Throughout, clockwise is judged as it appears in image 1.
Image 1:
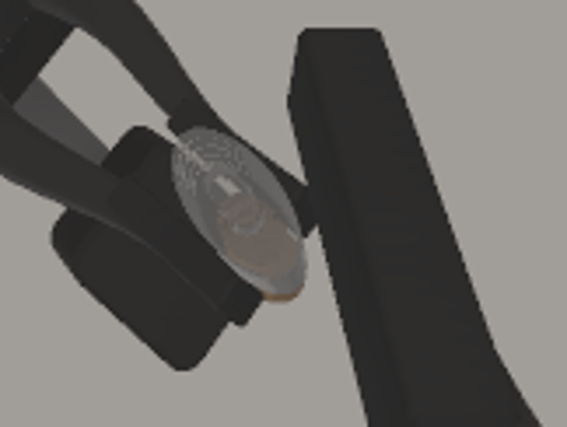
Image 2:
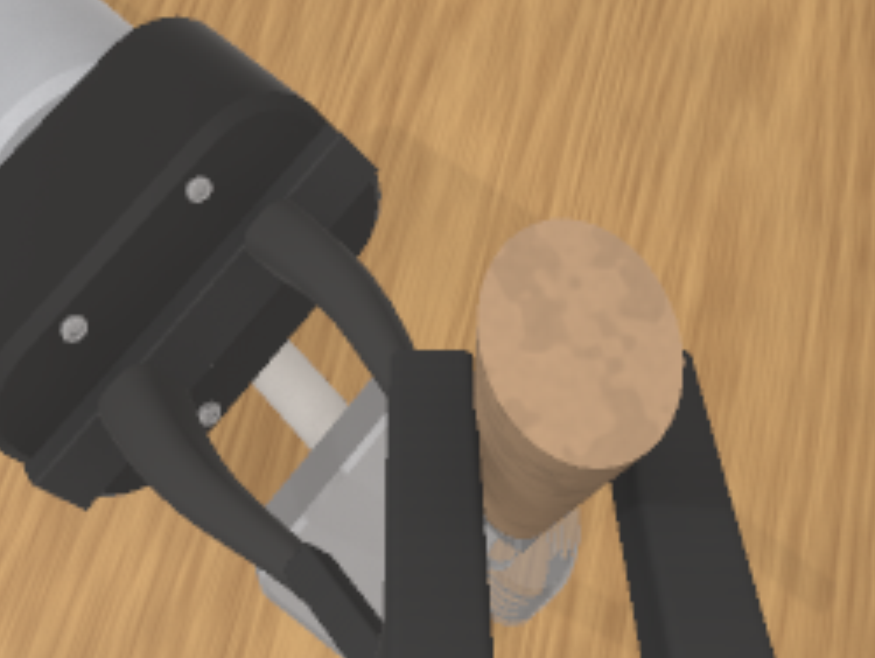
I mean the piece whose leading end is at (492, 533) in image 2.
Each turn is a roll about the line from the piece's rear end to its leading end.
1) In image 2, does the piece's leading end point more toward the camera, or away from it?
away

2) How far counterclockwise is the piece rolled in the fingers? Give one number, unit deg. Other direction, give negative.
-11
